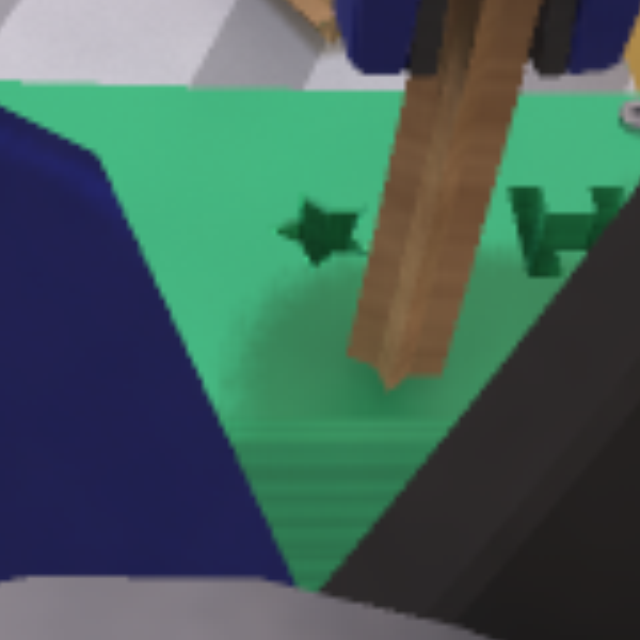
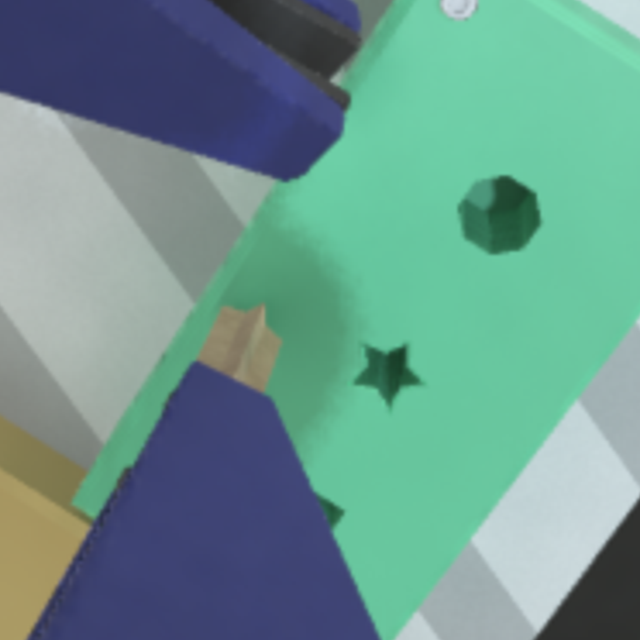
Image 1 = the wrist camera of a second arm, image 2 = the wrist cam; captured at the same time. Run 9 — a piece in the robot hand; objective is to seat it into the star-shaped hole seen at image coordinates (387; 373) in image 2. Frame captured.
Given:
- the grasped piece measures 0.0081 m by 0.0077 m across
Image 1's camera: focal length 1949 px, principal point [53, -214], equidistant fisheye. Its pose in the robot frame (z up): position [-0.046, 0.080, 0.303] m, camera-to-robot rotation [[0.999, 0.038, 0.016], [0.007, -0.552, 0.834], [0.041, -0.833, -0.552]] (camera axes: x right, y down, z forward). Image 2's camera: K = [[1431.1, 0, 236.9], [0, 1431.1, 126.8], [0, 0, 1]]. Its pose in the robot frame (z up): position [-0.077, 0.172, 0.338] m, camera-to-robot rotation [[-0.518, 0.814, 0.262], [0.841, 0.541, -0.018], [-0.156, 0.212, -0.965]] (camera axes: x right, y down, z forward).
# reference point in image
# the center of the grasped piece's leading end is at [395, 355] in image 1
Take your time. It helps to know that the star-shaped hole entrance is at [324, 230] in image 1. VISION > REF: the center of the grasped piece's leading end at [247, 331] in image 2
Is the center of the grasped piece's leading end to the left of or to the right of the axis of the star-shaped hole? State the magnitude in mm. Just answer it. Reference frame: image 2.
17.1 mm left
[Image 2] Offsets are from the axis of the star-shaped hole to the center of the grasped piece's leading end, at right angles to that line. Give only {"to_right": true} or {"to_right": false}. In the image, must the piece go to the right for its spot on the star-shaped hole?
{"to_right": true}
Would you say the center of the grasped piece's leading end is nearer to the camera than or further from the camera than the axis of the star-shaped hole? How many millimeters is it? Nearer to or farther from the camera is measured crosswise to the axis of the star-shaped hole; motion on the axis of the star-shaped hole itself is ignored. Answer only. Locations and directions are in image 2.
1.1 mm nearer
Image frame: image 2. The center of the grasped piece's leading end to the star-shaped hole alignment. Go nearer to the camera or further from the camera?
further
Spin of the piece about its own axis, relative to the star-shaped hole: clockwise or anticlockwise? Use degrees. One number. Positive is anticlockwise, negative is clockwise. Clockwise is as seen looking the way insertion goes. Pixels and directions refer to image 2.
+2
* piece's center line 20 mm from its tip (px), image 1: [438, 185]
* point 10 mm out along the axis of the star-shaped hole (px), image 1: [339, 150]
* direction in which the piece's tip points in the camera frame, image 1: [-0.04, 0.83, 0.55]
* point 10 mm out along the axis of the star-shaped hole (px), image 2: [382, 407]
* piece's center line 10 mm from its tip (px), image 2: [233, 362]
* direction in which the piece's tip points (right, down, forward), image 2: [0.16, -0.22, 0.96]
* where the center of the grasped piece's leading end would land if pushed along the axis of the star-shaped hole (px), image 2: [250, 323]
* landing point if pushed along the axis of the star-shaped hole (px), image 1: [391, 374]
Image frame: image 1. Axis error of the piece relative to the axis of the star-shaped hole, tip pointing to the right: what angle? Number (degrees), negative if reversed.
0
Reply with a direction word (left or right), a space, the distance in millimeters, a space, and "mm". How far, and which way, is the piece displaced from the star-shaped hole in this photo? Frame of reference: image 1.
right 8.3 mm
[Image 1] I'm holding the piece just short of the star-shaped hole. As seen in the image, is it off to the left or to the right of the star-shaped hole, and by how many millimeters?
To the right, 8.3 mm
